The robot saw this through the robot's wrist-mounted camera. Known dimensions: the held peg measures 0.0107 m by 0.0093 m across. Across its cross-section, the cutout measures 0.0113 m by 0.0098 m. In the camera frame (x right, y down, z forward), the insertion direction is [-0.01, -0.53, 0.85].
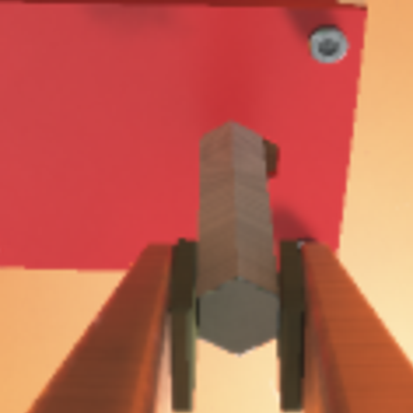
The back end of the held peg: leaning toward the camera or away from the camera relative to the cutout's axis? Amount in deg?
14° toward

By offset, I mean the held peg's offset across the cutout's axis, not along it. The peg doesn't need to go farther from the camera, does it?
Yes, it does.

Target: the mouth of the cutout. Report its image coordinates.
(246, 160)

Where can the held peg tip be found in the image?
(231, 152)

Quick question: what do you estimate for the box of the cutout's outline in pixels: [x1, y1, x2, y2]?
[214, 133, 278, 187]

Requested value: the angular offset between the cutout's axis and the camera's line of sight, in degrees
37

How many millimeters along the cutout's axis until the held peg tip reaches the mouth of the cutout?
5 mm

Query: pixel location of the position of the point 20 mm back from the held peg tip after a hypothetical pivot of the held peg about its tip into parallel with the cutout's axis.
(234, 238)

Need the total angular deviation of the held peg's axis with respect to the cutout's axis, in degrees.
14
